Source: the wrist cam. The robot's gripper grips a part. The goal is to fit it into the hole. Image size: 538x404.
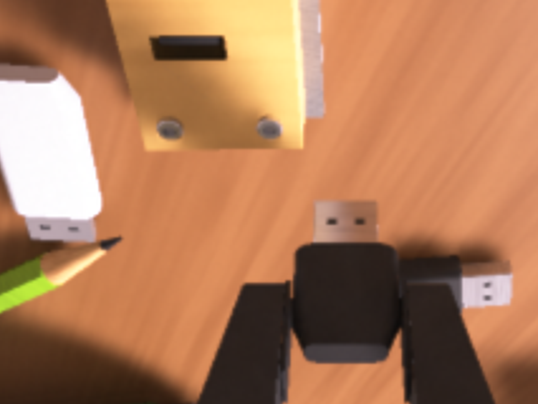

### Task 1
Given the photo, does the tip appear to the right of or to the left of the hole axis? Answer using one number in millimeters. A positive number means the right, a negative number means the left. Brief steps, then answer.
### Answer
Tip at [345, 208], hole at [189, 48]
Gap along the axis ≈ 3.2 mm
Pushed straight in, it lands at [345, 196]
Its miss has a component of 167.4 px to the right
Scale that way ≈ 5.62 px/mm
Offset = 167.4 / 5.62 = 29.8 mm
Answer: 29.8
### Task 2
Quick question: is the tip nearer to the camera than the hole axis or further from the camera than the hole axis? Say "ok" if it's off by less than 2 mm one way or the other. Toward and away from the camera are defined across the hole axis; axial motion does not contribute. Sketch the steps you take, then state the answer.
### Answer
Tip at [345, 208], hole at [189, 48]
Gap along the axis ≈ 3.2 mm
Pushed straight in, it lands at [345, 196]
Its miss has a component of 131.0 px further from the camera
Scale that way ≈ 4.33 px/mm
Offset = 131.0 / 4.33 = 30.3 mm
Answer: Further
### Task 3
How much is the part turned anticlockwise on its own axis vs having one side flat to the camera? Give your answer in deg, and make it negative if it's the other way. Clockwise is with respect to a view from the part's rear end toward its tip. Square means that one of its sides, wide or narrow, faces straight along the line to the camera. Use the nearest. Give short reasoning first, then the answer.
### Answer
Across its tip, its midline runs from [314, 208] to [377, 208]
Square to the camera, that would run from [314, 208] to [377, 208]
So it's rolled about 0°
Answer: 0
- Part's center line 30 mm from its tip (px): [346, 335]
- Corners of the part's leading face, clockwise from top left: [314, 200], [377, 200], [376, 216], [314, 216]
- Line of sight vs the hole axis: 36°
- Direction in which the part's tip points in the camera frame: [0.00, -0.77, 0.64]
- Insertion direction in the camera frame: [0.00, -0.77, 0.64]
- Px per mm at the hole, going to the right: 6.2
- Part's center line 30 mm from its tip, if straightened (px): [346, 335]
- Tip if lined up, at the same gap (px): [186, 59]
